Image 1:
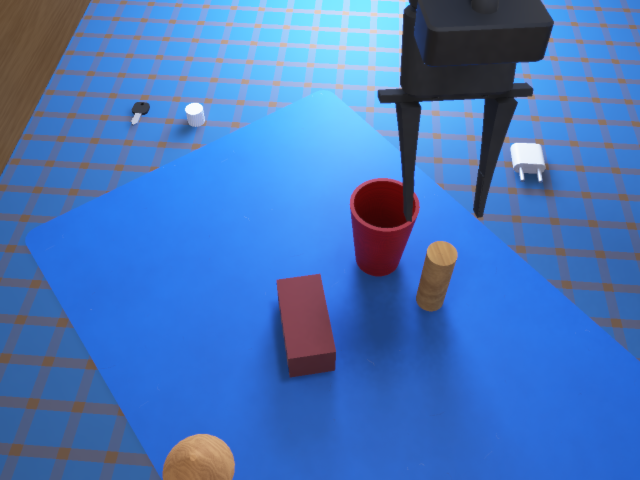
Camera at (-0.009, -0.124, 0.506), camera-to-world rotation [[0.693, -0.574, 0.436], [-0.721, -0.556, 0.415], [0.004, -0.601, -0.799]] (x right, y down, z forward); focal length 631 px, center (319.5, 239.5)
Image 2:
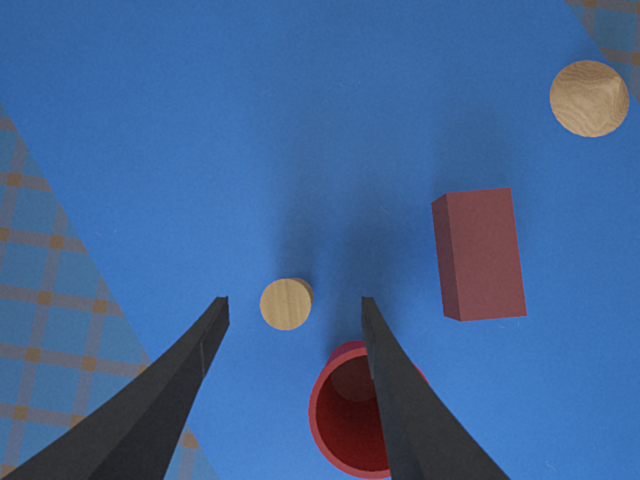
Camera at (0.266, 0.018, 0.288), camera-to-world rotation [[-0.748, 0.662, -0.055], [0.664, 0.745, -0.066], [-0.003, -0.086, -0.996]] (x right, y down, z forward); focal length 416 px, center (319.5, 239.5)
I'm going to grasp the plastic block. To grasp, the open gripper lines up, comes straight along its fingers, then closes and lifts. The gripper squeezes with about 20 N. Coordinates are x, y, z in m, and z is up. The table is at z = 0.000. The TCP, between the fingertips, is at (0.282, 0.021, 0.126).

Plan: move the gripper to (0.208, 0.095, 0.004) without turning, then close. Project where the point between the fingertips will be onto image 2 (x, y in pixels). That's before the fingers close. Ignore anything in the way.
(461, 304)

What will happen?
A finger hits the plastic block on the way in.
